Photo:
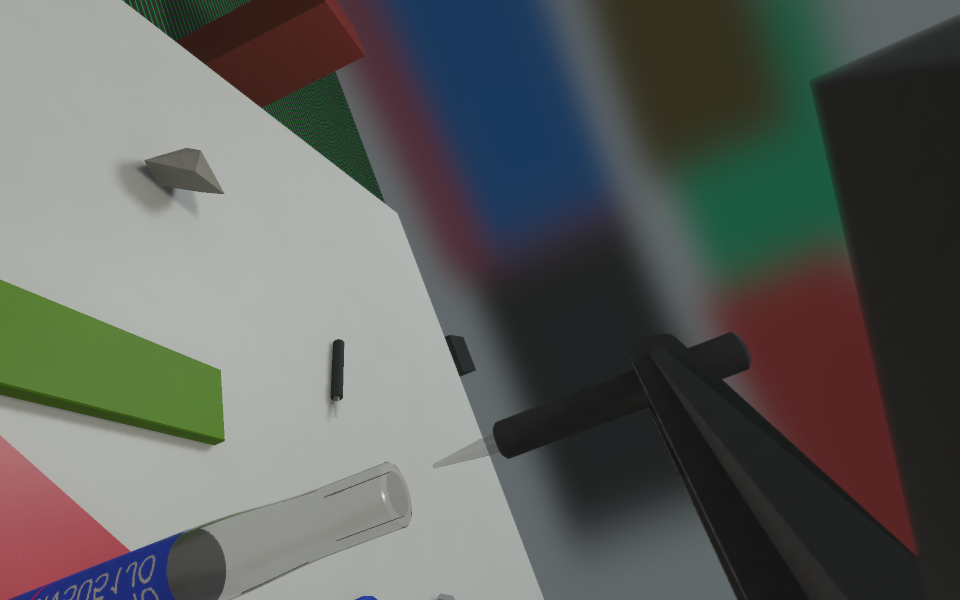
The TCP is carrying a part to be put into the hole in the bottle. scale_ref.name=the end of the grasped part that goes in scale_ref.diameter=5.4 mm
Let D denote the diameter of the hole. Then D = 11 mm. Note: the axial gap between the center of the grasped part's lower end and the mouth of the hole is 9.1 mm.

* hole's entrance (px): [397, 493]
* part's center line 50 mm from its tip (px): [623, 394]
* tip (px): [433, 466]
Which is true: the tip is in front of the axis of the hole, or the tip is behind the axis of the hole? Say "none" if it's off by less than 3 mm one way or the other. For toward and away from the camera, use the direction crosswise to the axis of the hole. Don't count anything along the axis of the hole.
behind
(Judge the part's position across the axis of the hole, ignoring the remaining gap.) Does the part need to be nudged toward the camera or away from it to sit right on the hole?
Toward it
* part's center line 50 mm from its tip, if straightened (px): [623, 394]
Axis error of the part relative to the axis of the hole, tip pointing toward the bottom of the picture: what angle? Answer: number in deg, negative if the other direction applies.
0
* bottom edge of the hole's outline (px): [404, 516]
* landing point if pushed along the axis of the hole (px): [401, 478]
